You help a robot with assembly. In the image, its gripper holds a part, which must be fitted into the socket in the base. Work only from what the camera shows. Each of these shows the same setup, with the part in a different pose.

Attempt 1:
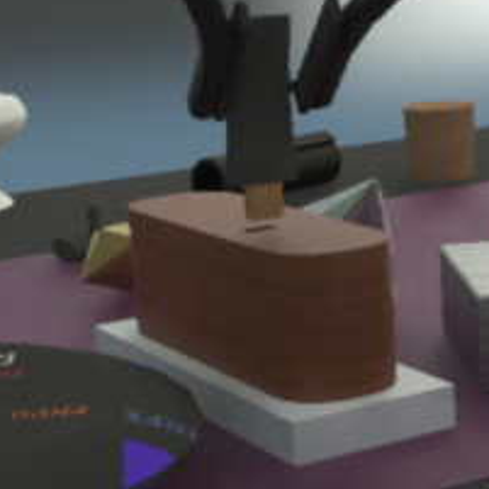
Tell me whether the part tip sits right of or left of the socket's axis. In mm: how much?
1.1 mm right

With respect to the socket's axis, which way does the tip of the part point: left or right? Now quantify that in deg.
1° left
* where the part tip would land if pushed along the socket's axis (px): [265, 230]
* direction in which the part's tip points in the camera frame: [0.05, 0.98, 0.18]

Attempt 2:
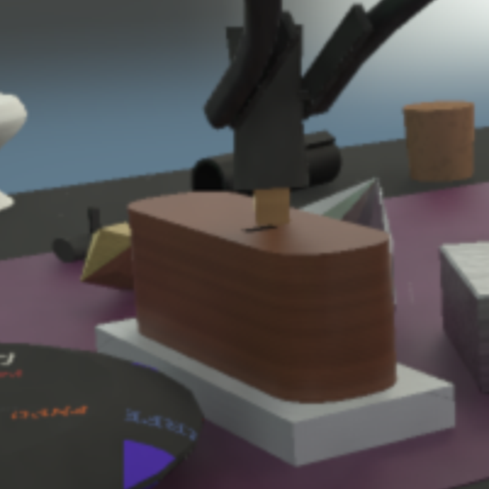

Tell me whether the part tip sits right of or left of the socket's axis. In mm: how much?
2.5 mm right

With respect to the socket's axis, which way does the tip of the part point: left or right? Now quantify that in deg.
1° left
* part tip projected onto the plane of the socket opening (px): [272, 225]
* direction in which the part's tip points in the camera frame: [0.04, 0.99, 0.12]

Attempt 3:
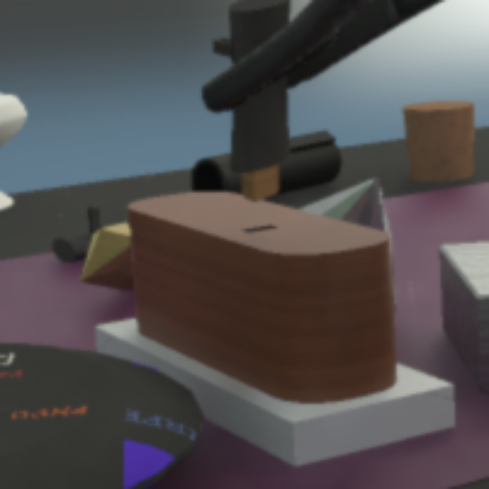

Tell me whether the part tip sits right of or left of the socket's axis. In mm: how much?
0.6 mm right

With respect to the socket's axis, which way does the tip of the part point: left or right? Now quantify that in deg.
3° left
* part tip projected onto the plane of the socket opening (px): [262, 229]
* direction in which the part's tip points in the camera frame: [-0.01, 0.92, 0.40]

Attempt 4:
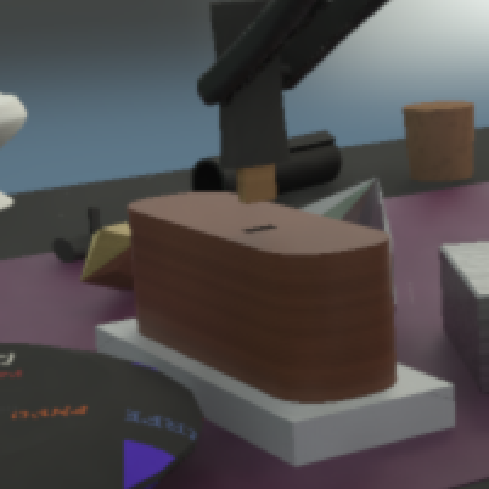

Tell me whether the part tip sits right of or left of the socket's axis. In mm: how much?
0.0 mm

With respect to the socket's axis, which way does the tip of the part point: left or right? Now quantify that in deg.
0°
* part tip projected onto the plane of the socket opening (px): [259, 228]
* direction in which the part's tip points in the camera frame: [0.06, 0.98, 0.17]

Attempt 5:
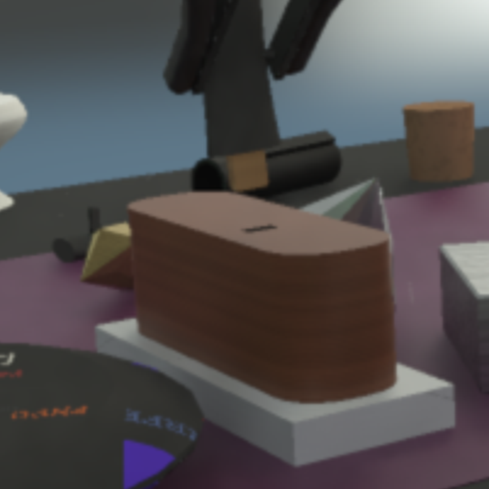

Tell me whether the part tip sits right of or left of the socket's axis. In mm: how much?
1.3 mm left

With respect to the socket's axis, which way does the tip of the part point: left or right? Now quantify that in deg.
4° right
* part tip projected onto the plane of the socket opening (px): [252, 230]
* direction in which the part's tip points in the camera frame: [0.13, 0.97, 0.18]

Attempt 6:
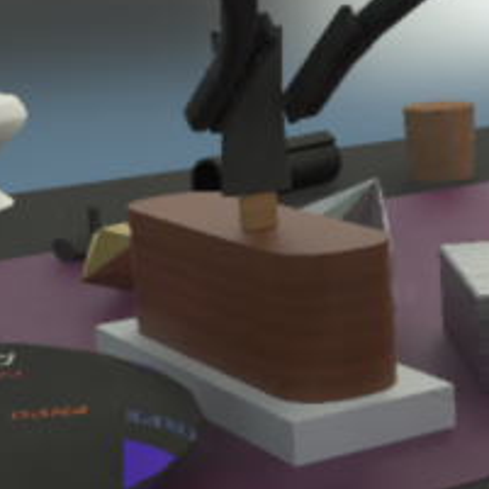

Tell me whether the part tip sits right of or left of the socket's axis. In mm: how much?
0.0 mm

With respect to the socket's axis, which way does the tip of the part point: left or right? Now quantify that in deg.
0°
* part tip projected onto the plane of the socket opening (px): [259, 228]
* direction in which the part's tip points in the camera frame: [0.06, 0.98, 0.17]

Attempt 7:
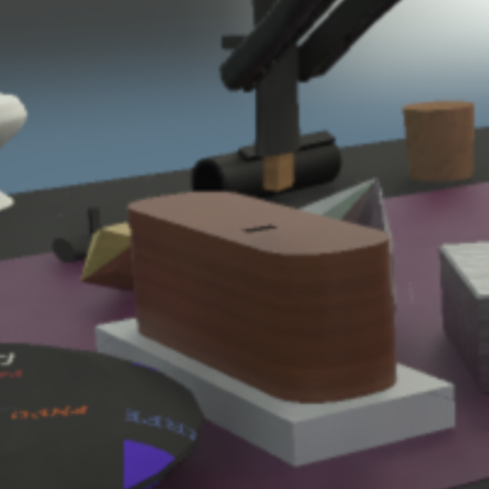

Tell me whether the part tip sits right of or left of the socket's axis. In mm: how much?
3.9 mm right

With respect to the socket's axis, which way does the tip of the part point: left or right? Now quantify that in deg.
3° left
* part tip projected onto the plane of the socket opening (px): [280, 225]
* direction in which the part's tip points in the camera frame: [0.01, 0.98, 0.19]
